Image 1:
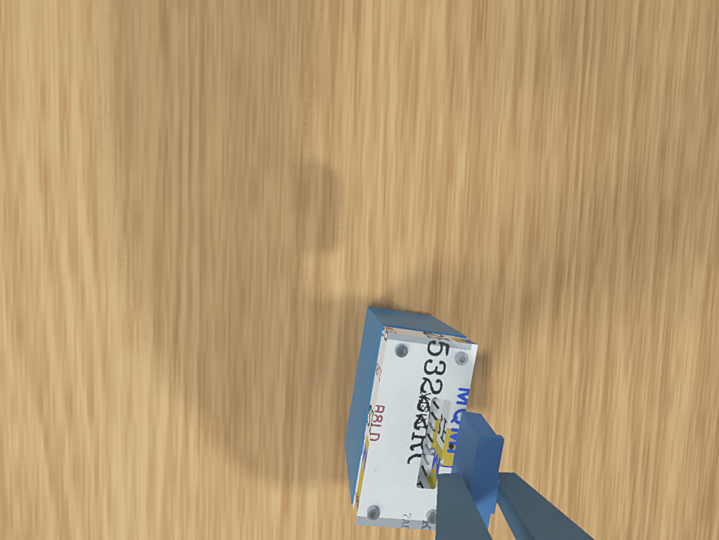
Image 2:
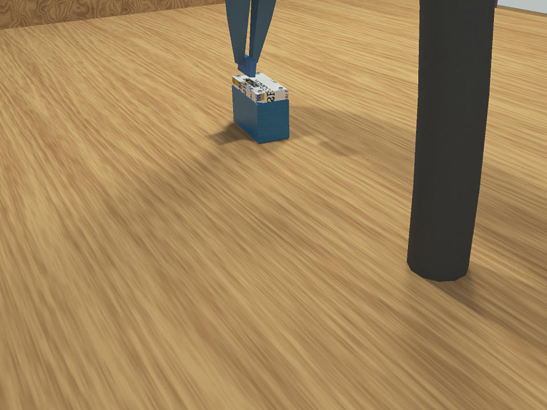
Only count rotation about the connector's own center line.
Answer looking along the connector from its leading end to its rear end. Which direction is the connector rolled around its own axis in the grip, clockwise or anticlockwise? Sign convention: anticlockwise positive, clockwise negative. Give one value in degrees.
+11

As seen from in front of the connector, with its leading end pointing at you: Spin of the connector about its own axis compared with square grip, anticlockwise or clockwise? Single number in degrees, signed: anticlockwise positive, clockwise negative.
+11

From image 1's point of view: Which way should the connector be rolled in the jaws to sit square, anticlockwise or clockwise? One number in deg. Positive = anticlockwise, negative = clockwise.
+11
